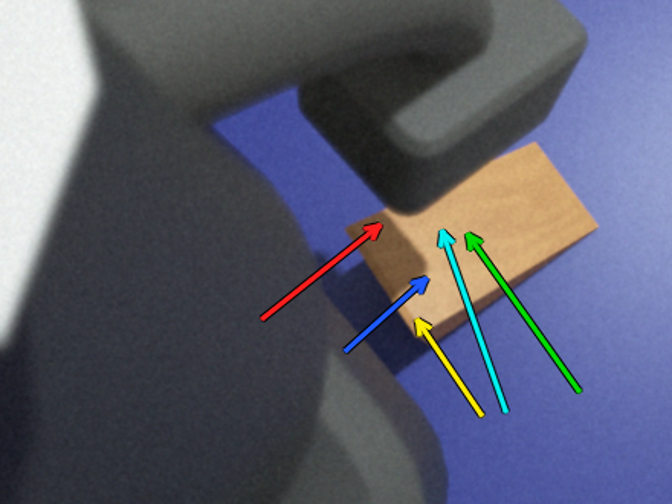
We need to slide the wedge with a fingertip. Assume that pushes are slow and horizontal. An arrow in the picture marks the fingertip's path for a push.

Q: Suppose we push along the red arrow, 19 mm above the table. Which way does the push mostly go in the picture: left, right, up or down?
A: right

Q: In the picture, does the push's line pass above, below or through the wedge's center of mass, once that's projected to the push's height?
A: Above it

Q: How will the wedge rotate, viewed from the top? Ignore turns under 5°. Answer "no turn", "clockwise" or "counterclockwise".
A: clockwise
